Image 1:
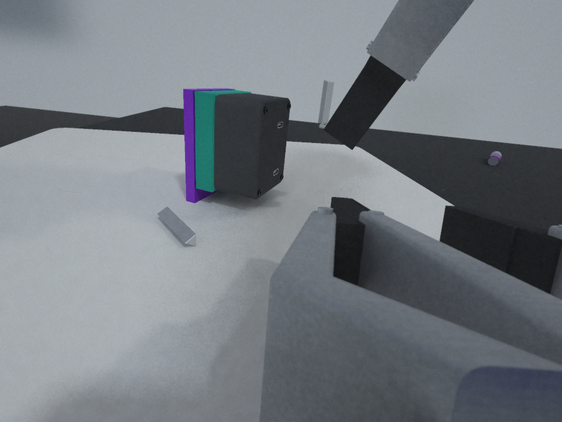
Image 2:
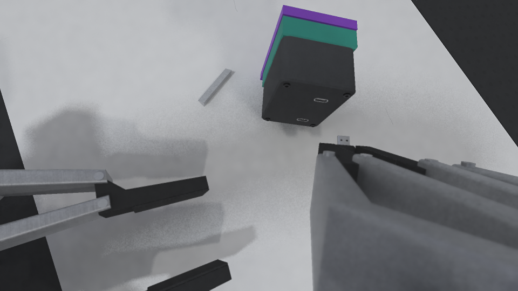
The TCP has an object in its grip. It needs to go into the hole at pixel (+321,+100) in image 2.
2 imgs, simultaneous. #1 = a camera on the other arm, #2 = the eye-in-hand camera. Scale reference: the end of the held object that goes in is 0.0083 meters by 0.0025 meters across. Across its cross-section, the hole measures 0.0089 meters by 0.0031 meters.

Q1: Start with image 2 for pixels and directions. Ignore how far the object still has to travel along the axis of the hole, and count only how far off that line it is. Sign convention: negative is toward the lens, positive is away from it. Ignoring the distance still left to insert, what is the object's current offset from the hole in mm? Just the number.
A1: 5.1

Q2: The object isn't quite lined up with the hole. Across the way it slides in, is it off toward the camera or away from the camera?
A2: away

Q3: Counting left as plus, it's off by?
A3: -13.8 mm

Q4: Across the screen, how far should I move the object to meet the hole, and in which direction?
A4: 13.8 mm to the left

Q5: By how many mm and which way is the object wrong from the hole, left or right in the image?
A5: 13.8 mm right
